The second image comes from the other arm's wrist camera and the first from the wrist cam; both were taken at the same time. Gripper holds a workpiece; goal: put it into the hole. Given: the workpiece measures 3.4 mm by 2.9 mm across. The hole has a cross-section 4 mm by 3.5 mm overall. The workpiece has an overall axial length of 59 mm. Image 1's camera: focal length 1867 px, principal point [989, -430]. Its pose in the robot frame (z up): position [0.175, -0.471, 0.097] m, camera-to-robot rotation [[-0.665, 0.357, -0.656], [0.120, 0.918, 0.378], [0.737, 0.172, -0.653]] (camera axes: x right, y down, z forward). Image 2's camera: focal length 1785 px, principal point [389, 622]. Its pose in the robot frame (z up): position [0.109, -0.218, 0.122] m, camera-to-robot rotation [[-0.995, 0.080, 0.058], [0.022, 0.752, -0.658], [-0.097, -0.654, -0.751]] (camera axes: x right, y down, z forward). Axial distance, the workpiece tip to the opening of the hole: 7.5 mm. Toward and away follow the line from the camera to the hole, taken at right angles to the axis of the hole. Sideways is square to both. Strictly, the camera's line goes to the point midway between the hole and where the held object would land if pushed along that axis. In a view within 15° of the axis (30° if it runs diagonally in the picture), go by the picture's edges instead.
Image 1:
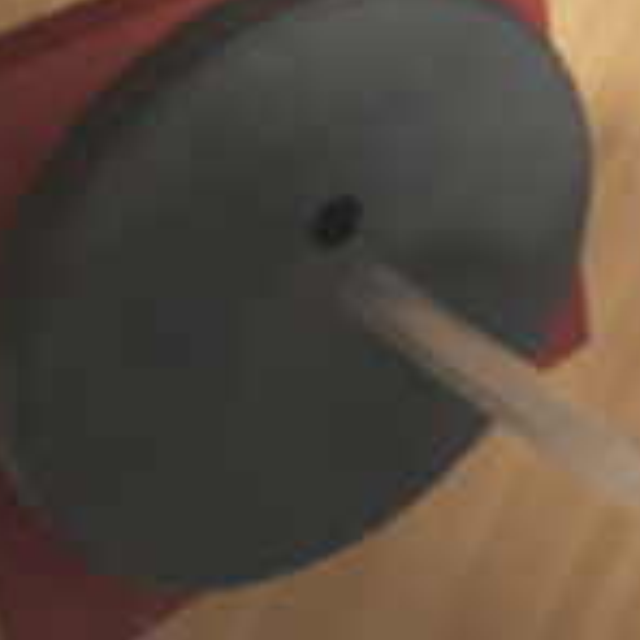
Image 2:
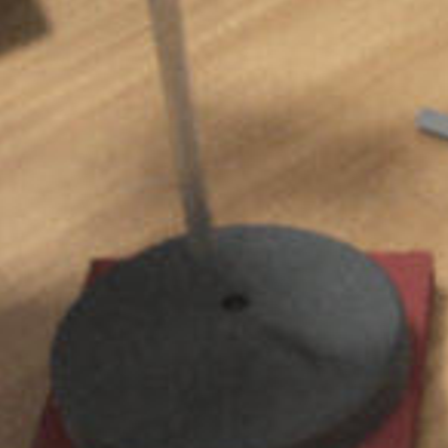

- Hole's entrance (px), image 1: [336, 222]
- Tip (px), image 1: [362, 286]
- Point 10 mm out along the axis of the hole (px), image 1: [415, 284]
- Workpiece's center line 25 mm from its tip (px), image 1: [607, 458]
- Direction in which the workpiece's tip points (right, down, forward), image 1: [-0.76, -0.14, 0.63]
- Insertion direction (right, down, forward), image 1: [-0.74, -0.17, 0.65]
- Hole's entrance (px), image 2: [234, 302]
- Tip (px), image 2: [204, 251]
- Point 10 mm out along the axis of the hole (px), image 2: [220, 233]
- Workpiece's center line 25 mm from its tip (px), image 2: [172, 56]
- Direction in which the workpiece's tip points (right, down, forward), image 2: [0.06, 0.67, 0.74]
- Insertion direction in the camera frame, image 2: [0.10, 0.65, 0.75]
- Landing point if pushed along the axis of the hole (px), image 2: [215, 302]
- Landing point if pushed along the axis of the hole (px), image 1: [304, 239]
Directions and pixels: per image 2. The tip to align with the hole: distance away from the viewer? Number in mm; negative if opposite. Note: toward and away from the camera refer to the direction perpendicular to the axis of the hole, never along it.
-0.7
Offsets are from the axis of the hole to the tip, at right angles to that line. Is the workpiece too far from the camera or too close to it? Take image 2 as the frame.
Too far from the camera, by 0.7 mm.
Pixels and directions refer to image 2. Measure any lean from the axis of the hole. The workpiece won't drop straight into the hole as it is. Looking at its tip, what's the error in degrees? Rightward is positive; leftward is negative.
-2.4°
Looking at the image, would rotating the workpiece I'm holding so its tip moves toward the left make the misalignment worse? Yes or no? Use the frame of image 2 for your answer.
Yes
